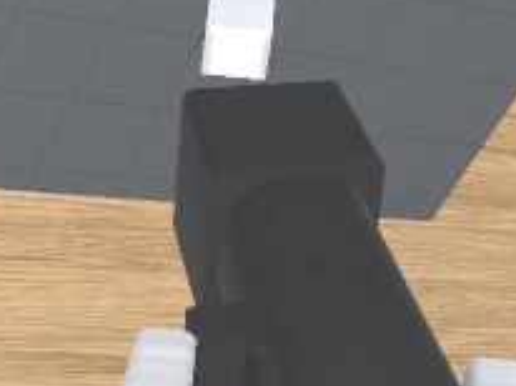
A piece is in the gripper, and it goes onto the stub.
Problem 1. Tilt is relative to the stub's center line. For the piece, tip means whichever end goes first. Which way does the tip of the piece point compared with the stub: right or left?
Left

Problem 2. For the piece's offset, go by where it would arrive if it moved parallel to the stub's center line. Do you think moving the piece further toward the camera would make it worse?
No

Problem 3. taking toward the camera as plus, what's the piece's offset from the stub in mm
-0.8 mm

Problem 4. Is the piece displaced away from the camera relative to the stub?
Yes

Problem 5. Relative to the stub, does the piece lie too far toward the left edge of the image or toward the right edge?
It lies too far toward the right edge.

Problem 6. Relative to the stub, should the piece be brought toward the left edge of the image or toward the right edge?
It should be brought toward the left edge.

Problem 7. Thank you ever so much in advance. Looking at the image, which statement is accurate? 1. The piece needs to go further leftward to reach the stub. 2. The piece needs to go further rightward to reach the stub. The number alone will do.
1

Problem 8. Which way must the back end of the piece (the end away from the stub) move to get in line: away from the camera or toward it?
Away from the camera

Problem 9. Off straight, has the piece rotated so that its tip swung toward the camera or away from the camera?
Away from the camera
